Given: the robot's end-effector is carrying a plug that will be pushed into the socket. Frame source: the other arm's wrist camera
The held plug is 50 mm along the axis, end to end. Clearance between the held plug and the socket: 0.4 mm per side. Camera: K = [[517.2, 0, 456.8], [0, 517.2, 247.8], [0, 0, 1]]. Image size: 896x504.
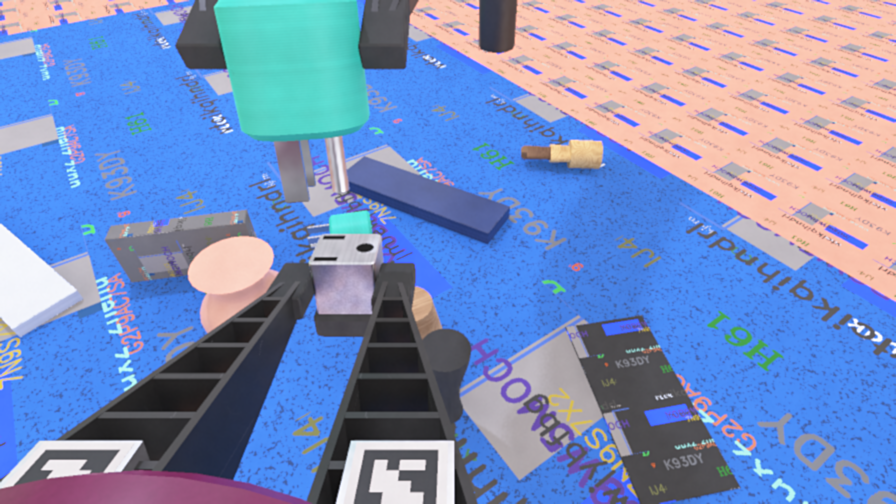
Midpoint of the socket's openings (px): x=346, y=247
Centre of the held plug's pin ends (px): x=320, y=192
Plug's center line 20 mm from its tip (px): x=308, y=121
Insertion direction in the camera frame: [0.00, 0.85, 0.53]
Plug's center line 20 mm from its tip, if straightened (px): x=309, y=123
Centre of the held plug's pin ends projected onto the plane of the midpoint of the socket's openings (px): x=329, y=256
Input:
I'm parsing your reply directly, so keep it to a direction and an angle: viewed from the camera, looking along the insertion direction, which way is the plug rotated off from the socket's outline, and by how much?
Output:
counterclockwise 7°
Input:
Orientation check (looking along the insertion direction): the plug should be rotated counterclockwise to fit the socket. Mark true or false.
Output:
False
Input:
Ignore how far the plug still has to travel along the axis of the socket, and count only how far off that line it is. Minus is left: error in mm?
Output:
-5.2 mm
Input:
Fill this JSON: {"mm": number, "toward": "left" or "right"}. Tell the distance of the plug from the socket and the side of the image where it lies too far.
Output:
{"mm": 5.2, "toward": "left"}
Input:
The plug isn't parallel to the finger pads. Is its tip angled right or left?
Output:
Right
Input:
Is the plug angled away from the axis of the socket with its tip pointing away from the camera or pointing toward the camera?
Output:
Toward
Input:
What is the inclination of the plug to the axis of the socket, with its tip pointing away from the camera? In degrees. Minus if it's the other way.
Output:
-6
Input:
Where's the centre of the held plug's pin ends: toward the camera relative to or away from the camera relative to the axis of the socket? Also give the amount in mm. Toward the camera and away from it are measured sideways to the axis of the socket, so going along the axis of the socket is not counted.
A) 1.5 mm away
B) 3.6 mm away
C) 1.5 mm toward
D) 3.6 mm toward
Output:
D
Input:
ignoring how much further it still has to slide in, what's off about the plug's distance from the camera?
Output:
it's too close
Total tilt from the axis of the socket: 6°
